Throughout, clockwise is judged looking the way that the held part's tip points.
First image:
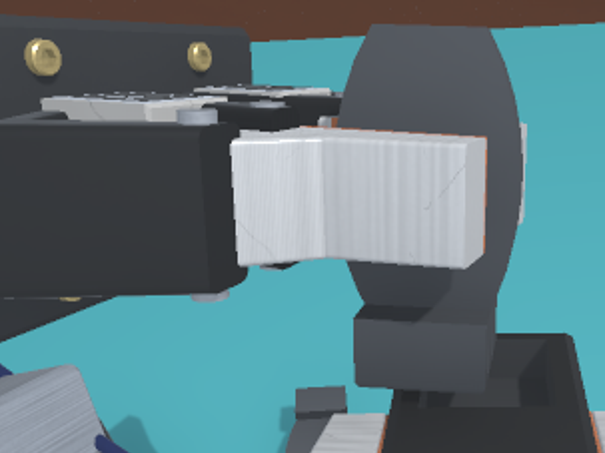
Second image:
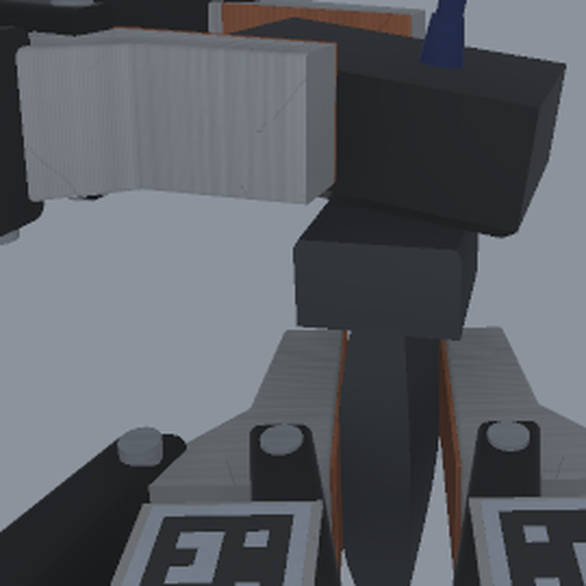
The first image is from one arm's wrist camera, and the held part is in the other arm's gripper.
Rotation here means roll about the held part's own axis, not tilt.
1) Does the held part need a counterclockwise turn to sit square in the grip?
no

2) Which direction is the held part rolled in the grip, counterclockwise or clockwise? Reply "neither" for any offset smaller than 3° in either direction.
counterclockwise

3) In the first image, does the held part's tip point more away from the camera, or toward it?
away
